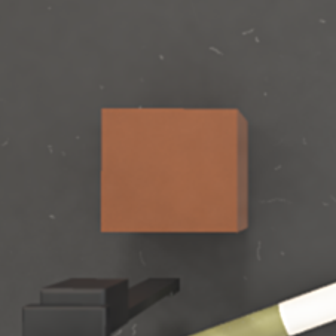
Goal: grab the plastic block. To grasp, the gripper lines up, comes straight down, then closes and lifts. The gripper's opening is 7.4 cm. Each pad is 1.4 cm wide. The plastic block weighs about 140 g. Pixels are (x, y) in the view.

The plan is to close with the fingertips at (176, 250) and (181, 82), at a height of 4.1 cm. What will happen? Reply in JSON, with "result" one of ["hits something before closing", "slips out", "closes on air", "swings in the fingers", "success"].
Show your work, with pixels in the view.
Way in: clear.
The fingers overlap it by 0.9 cm from their tips.
Width at the pads: 5.2 cm
Once gripped, the pads press on it head-on.
Weight: about 140 g
Center of mass: (180, 172), 0.2 cm horizontally from the middle of where it's gripped
The pads can hold that.
Answer: {"result": "success"}
